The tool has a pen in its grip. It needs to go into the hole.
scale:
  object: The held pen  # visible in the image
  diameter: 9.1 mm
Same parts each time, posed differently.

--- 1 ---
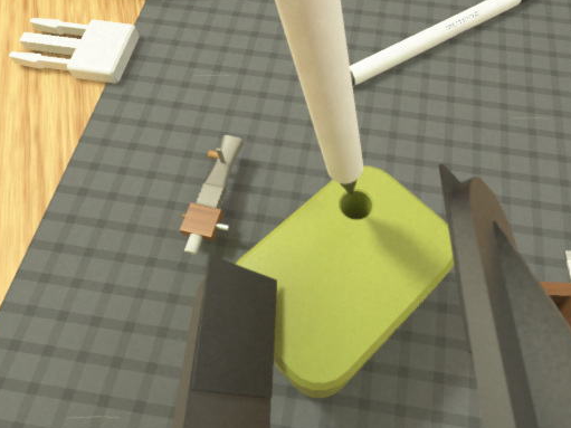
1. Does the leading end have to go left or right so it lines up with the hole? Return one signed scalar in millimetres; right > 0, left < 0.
2.0

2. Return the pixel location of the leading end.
[351, 193]

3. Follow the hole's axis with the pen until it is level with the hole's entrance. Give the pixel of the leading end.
[349, 207]

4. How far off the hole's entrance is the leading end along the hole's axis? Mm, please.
9.3 mm

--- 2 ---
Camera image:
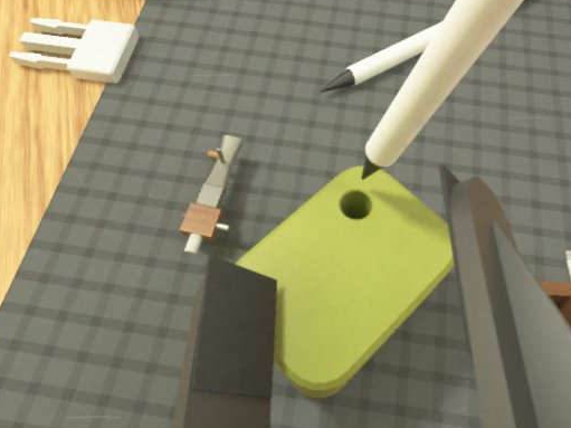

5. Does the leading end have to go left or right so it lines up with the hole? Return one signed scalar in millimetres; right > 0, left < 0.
-0.4

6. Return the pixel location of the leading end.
[362, 178]

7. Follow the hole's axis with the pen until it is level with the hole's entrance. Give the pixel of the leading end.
[361, 186]

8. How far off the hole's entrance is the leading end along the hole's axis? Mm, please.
4.9 mm

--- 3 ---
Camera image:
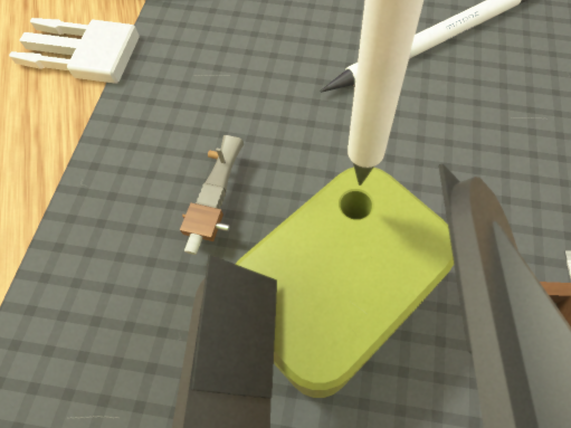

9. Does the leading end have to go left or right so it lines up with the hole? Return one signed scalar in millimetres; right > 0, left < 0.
0.0

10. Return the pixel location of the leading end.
[360, 184]

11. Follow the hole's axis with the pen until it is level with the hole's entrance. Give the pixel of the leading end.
[356, 204]

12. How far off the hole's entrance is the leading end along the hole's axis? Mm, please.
12.7 mm

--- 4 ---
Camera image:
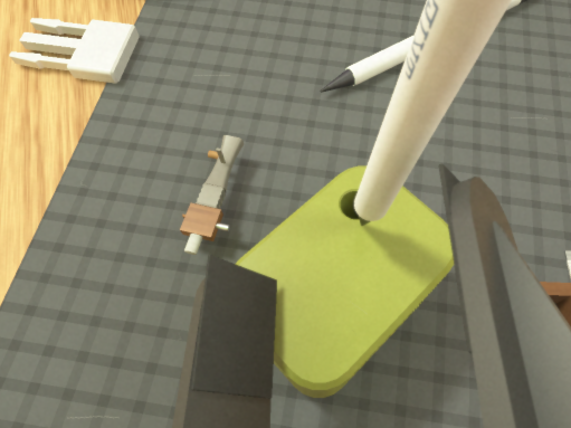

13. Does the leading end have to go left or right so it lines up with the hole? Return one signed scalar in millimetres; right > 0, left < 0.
-2.9

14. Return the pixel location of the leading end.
[362, 224]

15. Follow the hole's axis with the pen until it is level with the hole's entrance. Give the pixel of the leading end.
[361, 224]

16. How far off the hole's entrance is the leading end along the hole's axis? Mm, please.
0.2 mm

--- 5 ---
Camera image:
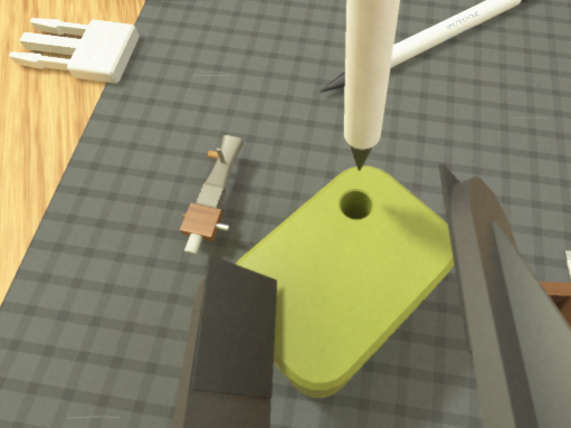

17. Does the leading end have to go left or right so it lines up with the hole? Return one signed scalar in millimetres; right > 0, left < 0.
0.9

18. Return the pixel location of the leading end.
[359, 169]

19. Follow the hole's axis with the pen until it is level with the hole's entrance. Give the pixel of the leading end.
[355, 192]

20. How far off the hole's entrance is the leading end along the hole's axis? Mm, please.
14.2 mm

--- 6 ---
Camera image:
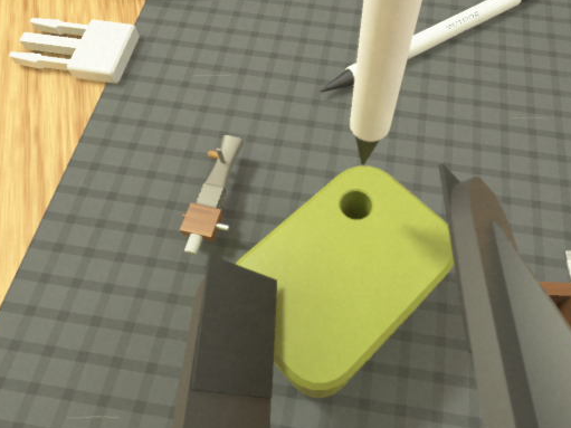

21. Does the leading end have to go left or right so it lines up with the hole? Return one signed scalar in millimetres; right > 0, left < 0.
0.3

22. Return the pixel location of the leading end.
[362, 163]

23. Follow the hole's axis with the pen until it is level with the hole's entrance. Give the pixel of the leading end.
[355, 203]

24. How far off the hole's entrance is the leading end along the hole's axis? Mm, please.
23.4 mm
